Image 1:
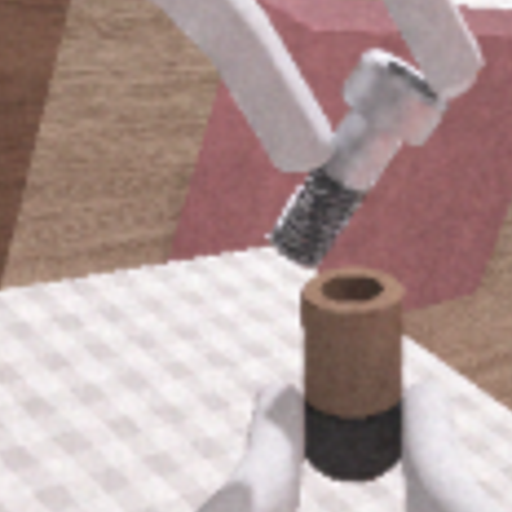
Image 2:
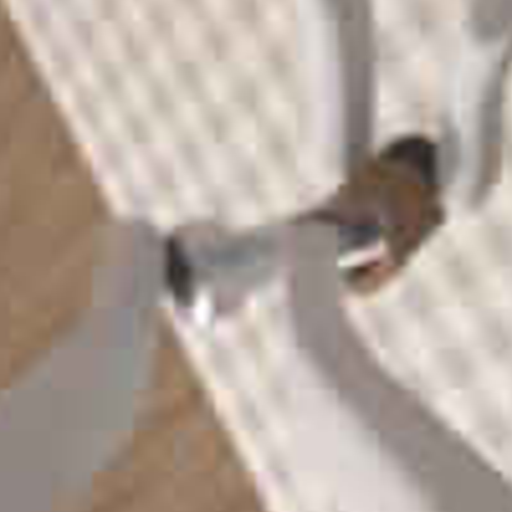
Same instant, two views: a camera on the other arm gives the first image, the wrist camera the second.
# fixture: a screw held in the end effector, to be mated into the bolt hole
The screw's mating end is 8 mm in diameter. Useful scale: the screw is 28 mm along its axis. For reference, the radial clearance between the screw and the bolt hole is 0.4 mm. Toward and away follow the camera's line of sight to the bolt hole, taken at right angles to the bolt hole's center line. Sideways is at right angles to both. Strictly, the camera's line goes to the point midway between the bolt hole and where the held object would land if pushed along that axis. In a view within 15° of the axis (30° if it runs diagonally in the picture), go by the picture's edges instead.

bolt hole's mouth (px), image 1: (351, 288)
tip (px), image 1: (292, 252)
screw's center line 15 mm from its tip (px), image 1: (353, 159)
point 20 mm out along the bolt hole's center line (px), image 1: (350, 155)
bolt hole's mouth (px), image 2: (348, 249)
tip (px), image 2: (371, 226)
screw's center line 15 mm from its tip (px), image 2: (271, 253)
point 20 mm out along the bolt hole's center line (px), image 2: (284, 315)
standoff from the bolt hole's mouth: 11 mm
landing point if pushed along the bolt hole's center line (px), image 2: (402, 194)
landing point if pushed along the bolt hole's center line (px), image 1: (294, 324)

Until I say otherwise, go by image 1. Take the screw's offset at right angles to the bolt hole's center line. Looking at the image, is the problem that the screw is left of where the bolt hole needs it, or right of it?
It's left of it.

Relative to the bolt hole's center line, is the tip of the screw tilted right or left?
left

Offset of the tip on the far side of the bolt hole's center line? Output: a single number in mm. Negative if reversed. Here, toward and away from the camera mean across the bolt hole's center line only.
-10

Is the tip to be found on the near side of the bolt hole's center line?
yes
